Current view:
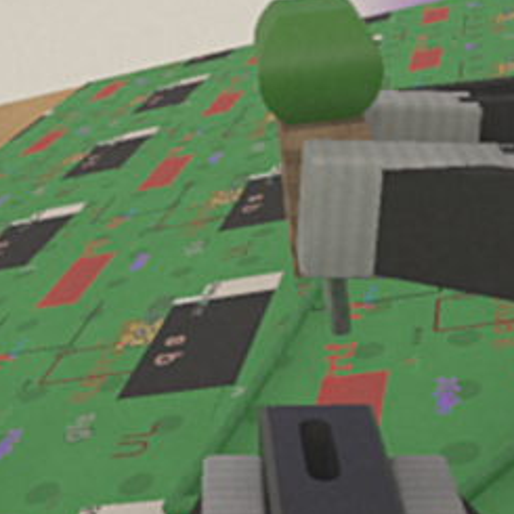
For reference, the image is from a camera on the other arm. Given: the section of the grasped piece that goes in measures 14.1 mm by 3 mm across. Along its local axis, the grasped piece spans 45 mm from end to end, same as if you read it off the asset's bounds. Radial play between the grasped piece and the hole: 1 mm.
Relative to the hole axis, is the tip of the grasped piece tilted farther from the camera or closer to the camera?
Farther
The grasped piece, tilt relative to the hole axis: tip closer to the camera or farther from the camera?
Farther
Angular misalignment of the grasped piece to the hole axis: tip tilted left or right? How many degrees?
6.8° right
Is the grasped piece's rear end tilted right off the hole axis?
No
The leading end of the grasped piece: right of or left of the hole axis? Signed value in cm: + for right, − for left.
0.2
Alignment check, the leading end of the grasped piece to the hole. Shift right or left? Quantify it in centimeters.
0.2 cm left
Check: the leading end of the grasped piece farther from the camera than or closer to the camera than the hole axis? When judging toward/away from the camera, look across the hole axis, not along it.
Farther
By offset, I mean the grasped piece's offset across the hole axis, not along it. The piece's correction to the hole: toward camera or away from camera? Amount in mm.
Toward camera, 5 mm.
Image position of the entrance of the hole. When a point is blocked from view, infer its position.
(319, 448)
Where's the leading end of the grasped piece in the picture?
(337, 312)
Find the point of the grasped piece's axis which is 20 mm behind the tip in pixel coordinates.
(325, 184)
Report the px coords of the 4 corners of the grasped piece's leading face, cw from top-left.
(322, 292), (341, 290), (352, 334), (331, 336)
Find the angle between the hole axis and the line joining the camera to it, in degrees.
55.8
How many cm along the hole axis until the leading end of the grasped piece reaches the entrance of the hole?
2.0 cm
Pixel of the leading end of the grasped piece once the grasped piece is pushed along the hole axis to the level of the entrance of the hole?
(331, 431)
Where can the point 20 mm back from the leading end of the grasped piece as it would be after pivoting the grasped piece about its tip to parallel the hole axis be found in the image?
(343, 181)
